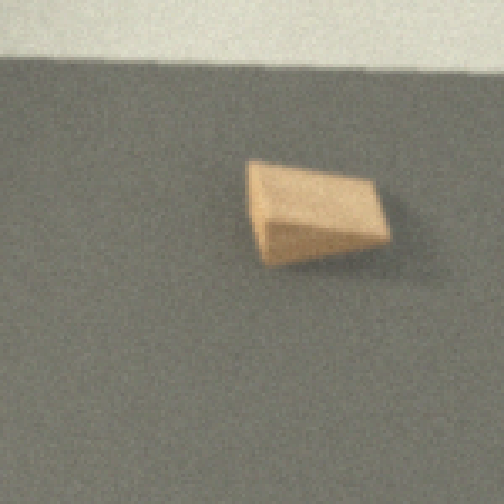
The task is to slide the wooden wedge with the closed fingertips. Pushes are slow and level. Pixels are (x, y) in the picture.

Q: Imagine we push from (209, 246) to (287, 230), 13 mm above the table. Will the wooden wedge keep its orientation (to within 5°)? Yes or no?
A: No
